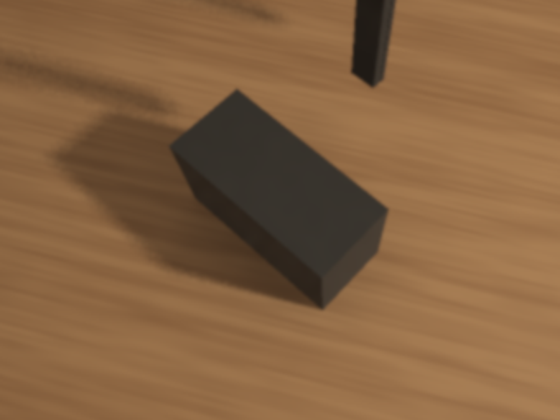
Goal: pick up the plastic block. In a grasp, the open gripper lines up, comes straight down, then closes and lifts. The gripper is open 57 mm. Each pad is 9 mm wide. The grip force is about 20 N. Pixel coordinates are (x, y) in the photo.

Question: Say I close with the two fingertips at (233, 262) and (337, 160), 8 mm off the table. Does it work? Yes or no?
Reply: Yes
